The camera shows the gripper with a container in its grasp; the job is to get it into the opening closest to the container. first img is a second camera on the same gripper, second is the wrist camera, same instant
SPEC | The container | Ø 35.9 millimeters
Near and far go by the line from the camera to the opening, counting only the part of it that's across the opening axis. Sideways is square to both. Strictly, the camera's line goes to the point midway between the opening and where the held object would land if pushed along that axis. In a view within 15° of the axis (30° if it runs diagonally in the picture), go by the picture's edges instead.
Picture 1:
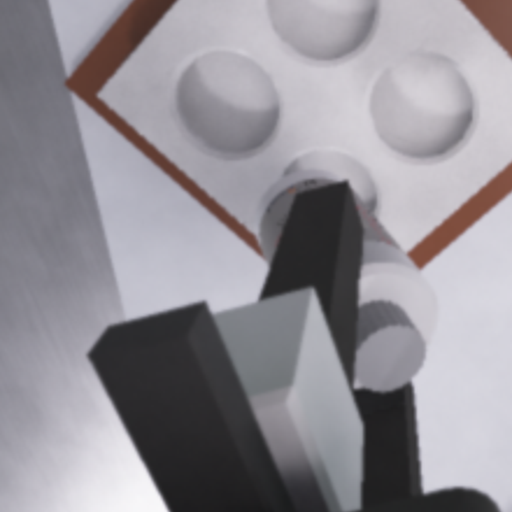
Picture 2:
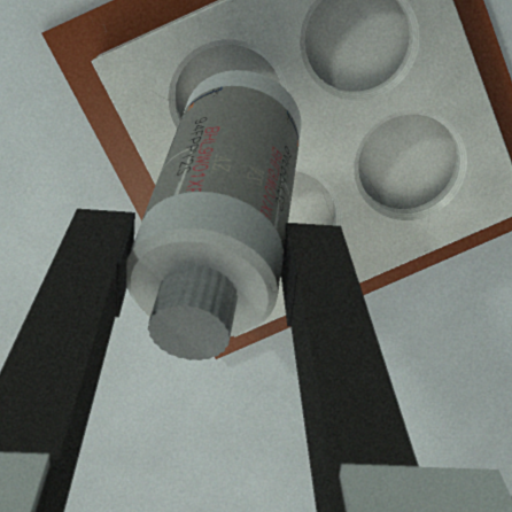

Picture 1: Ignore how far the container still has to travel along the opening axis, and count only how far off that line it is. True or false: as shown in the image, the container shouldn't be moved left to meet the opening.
True

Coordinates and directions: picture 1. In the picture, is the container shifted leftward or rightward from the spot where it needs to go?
It's shifted leftward.

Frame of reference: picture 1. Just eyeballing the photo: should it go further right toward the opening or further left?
It should go further right.

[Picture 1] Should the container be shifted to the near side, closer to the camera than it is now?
No

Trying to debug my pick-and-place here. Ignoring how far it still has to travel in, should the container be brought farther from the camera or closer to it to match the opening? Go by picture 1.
Farther

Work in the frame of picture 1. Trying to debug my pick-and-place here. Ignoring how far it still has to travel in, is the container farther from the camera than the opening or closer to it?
Closer

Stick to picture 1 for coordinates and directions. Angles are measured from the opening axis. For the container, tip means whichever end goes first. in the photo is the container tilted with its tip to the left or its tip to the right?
left

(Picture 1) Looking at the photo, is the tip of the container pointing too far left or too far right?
It's pointing too far left.
